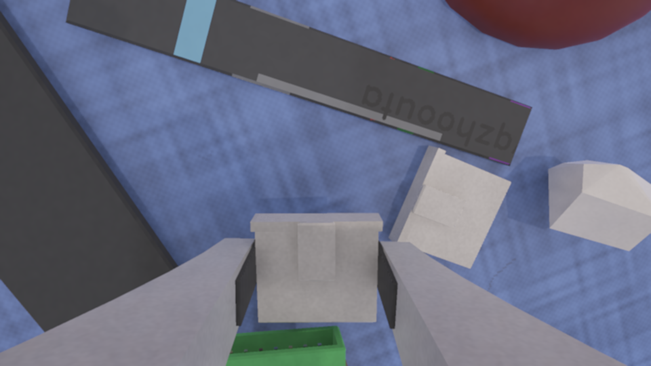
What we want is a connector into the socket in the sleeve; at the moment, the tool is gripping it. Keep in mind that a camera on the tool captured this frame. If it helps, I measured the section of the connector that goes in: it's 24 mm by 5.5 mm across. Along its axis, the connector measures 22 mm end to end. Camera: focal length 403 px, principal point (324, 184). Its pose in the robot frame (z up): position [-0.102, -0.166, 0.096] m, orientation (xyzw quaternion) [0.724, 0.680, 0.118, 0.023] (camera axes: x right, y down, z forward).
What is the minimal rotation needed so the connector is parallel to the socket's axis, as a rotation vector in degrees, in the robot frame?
[0, 0, 0]
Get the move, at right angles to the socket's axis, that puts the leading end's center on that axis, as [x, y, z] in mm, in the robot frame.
[-0.4, -8.9, 2.5]
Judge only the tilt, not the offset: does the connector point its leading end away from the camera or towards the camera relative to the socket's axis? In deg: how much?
0°
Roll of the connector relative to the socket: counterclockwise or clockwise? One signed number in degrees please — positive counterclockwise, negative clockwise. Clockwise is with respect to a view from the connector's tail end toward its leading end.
-8
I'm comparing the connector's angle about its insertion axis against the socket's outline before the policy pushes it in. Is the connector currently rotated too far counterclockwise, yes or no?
No.
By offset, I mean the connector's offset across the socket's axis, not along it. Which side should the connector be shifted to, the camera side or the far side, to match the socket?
The camera side, 3 mm.
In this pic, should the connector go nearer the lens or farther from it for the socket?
Nearer
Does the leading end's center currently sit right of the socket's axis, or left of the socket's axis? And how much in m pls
0.009 m right
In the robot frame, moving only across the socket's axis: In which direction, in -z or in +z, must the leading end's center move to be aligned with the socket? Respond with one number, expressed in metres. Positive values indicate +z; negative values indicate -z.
0.002
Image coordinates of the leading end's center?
(317, 316)
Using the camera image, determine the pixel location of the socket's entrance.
(275, 341)
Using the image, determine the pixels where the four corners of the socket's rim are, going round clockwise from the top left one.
(215, 337), (332, 328), (337, 344), (211, 355)
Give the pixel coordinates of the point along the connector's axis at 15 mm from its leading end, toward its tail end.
(317, 248)
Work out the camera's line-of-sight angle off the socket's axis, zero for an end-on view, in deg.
58
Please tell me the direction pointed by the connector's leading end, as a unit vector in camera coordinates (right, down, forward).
[0.00, 0.98, 0.20]
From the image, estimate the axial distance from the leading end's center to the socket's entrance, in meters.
0.003
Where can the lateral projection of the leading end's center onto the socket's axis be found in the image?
(275, 325)
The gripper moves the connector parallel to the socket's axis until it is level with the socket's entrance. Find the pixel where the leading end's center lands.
(317, 331)
